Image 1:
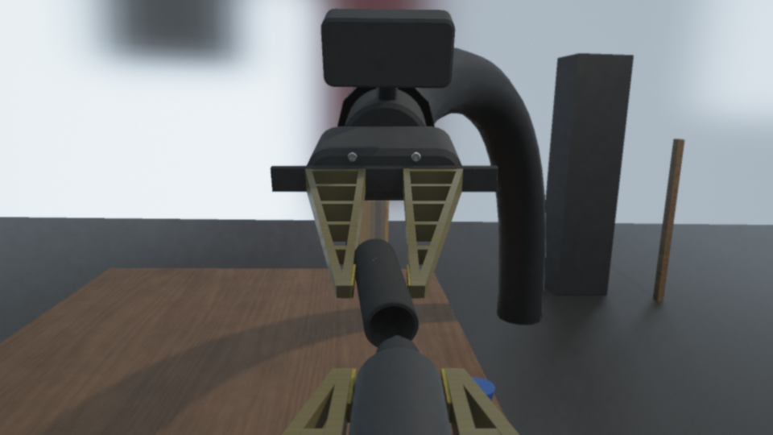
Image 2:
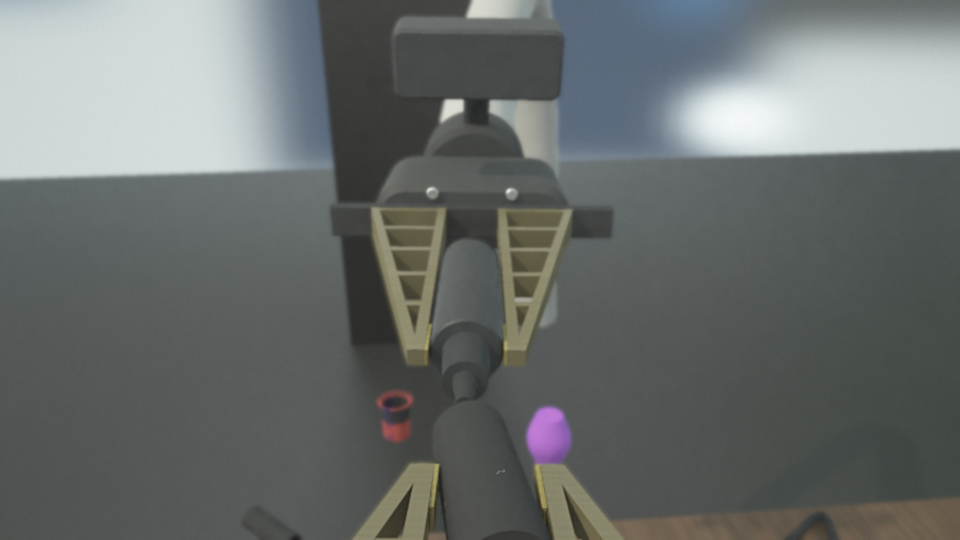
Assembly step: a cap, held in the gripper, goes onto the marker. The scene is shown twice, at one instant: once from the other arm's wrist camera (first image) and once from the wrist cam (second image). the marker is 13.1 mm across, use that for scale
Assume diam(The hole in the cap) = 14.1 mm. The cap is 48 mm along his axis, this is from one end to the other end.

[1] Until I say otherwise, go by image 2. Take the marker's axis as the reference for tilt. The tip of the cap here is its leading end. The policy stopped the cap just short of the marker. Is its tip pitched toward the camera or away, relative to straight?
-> Its tip is pitched away from the camera.
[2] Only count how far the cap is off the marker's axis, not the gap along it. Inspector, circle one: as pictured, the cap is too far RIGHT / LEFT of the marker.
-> Right
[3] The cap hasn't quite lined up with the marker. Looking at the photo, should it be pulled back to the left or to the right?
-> It should be pulled back to the left.
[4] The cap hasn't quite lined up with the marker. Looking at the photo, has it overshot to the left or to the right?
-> It has overshot to the right.
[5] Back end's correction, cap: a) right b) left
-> b
